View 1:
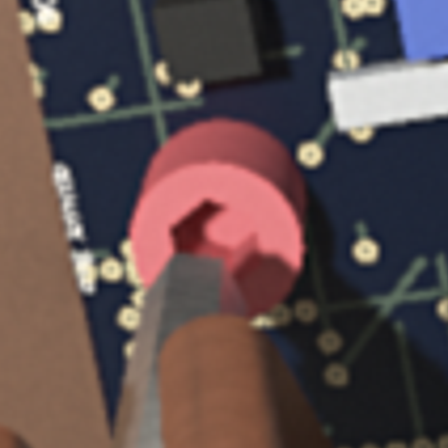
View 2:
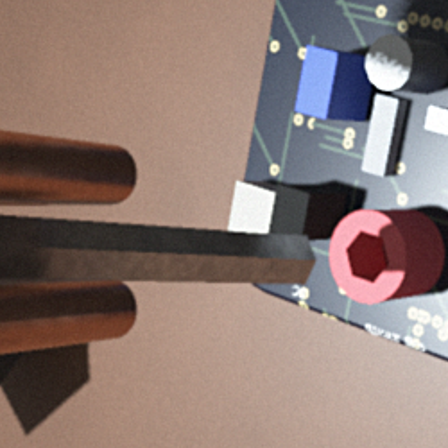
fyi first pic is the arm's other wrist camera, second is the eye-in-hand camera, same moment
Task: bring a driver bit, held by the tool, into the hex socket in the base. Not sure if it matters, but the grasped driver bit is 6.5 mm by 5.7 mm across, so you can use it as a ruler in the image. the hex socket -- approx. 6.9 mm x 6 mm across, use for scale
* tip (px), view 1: [194, 297]
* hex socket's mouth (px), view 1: [215, 245]
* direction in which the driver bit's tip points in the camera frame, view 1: [0.09, -0.03, 1.00]
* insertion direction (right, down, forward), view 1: [0.14, -0.13, 0.98]
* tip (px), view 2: [298, 260]
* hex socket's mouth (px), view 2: [367, 256]
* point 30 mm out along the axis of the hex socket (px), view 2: [194, 273]
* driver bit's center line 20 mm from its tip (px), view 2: [161, 254]
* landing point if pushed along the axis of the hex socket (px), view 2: [358, 254]
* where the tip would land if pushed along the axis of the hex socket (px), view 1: [209, 226]

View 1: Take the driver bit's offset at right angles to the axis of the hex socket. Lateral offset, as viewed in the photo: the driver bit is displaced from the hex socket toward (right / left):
Left

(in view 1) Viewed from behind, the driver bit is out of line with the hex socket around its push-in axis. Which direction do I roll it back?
Clockwise

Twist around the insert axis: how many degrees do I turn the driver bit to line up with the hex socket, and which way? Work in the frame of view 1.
15°, clockwise

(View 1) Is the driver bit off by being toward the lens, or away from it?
Toward the lens, 1 mm.
